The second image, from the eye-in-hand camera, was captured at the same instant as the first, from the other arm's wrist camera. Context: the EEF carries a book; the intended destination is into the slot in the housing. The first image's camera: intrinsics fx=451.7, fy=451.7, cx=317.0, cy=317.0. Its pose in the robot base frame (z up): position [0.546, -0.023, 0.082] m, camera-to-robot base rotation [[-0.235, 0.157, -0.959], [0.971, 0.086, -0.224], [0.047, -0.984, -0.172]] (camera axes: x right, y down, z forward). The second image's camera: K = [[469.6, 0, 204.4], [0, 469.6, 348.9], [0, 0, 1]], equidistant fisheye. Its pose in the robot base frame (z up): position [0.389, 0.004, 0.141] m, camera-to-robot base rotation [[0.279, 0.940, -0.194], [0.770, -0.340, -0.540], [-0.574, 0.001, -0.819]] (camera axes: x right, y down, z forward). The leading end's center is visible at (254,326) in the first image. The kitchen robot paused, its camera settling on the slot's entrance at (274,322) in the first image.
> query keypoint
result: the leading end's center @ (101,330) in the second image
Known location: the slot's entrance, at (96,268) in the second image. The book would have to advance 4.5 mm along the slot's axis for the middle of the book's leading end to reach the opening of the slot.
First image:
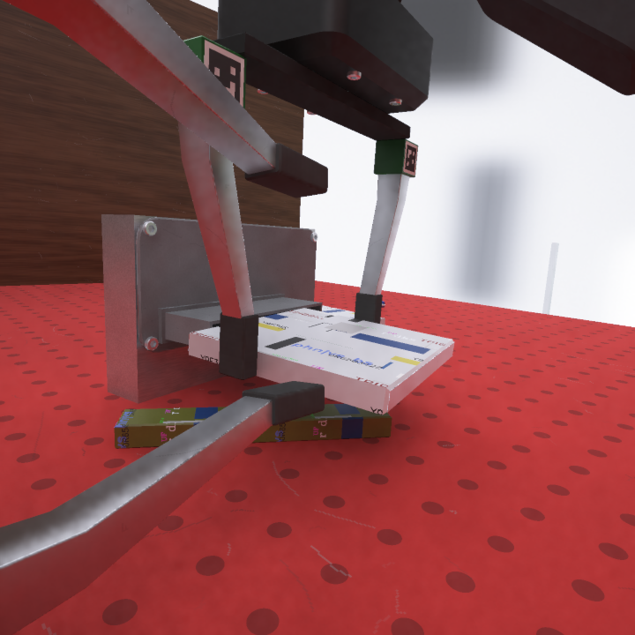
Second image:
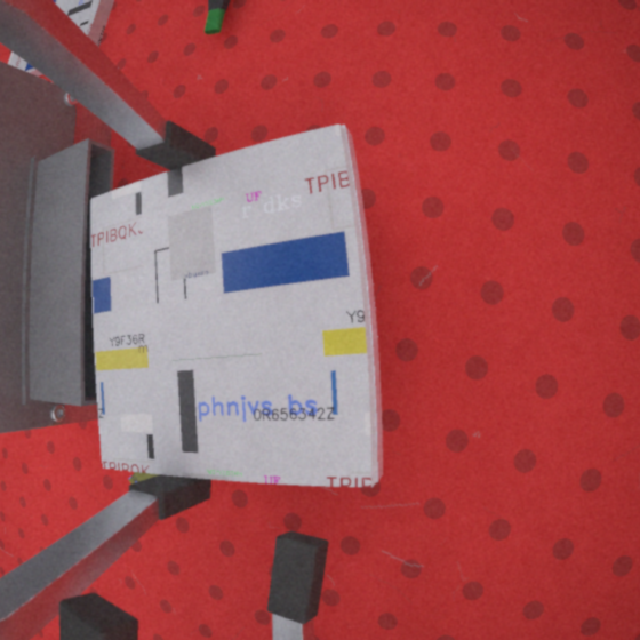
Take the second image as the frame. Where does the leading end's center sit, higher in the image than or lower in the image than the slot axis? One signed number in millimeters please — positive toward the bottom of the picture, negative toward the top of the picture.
20.8
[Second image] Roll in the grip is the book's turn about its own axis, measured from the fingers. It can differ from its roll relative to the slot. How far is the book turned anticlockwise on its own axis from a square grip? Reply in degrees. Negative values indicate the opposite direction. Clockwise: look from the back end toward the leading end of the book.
0
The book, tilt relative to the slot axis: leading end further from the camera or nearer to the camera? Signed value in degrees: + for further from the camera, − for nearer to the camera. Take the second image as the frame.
-4
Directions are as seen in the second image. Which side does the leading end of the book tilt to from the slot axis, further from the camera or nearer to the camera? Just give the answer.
nearer
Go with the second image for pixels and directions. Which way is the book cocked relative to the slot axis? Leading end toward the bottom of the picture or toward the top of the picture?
down
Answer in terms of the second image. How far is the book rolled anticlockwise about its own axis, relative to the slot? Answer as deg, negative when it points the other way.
0
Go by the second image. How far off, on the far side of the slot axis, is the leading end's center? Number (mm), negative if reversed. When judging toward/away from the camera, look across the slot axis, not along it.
-4.7
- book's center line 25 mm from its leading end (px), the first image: (298,337)
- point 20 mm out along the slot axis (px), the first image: (305,328)
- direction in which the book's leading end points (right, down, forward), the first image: [-0.86, -0.19, 0.46]
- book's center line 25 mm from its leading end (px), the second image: (162,322)
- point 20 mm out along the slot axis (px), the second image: (139,260)
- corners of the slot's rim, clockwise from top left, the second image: (91,143), (111,151), (106,398), (84,401)
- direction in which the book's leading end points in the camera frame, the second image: [-0.85, 0.07, 0.52]
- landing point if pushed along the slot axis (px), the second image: (92,331)
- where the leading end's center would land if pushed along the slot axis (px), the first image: (247,325)
